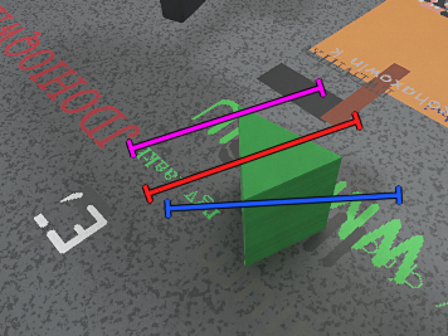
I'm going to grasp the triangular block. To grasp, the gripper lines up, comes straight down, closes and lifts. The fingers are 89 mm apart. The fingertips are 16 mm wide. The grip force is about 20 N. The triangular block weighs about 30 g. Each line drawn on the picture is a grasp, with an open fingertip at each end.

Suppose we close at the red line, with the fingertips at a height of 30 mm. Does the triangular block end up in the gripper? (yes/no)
yes
